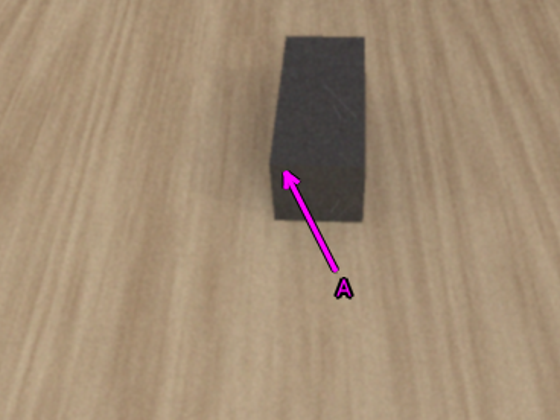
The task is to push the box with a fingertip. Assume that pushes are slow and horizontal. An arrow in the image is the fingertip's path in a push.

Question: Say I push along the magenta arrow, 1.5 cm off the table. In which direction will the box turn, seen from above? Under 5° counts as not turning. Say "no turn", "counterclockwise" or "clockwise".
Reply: clockwise
